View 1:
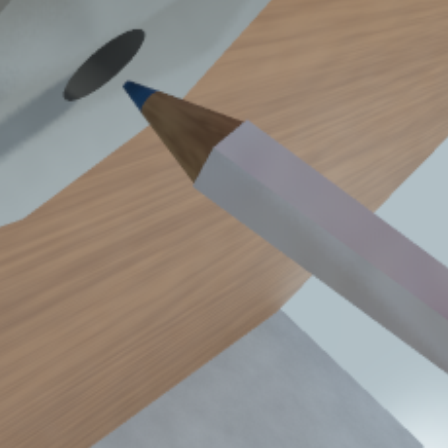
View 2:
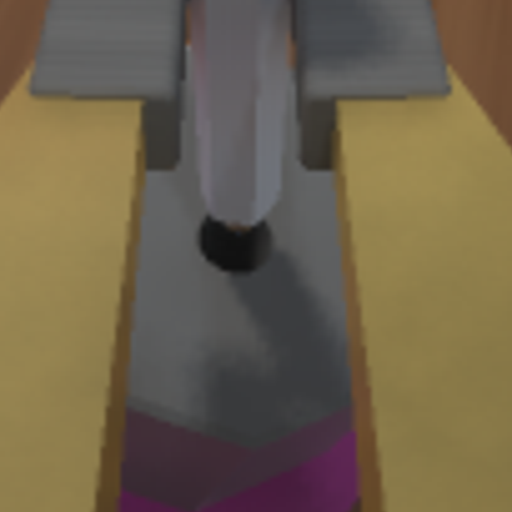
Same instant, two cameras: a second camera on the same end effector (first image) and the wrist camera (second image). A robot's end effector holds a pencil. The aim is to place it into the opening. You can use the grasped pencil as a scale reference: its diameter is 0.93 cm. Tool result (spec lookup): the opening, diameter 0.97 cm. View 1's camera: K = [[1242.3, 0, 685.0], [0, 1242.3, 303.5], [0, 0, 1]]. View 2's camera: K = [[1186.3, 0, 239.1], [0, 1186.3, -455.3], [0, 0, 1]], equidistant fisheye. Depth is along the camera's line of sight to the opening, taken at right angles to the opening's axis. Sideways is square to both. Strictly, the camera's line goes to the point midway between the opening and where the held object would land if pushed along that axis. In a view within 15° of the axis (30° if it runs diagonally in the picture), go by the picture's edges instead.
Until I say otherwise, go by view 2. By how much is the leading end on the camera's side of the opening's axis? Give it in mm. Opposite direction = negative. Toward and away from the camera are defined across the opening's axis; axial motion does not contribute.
-0.1
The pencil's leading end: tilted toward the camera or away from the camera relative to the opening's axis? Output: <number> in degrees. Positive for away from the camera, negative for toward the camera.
5
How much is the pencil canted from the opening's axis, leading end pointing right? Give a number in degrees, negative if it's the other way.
10
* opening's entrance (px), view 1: (104, 65)
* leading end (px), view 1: (126, 84)
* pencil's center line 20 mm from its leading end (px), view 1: (297, 210)
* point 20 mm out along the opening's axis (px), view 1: (261, 216)
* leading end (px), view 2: (239, 231)
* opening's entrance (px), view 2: (235, 240)
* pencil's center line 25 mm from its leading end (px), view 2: (239, 143)
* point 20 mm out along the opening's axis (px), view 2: (269, 172)
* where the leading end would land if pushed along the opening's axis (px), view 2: (235, 239)
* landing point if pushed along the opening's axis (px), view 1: (105, 64)
